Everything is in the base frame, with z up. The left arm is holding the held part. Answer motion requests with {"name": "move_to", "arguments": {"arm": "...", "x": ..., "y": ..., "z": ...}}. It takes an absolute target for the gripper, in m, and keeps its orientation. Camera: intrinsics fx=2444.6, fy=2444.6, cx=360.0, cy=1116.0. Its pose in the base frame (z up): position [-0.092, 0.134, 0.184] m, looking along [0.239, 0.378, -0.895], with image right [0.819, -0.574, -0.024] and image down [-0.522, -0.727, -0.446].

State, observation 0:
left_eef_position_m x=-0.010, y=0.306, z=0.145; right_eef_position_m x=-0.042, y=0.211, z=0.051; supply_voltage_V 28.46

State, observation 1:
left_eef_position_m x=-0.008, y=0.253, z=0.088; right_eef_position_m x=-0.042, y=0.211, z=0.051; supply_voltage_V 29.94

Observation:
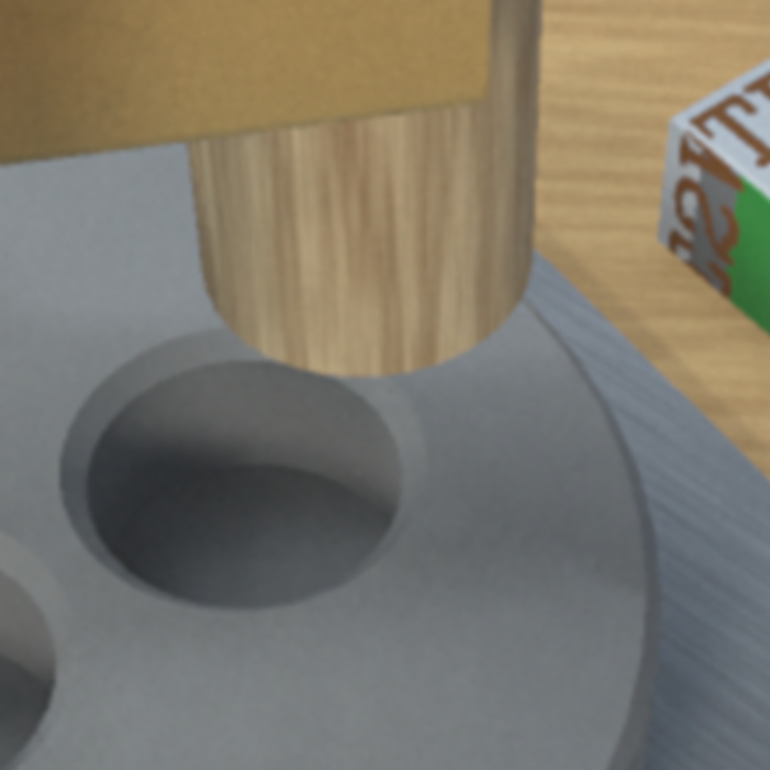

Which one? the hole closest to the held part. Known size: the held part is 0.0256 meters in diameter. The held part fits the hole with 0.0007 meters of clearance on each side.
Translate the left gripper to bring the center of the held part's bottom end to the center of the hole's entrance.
{"name": "move_to", "arguments": {"arm": "left", "x": -0.018, "y": 0.257, "z": 0.069}}

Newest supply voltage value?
29.94 V
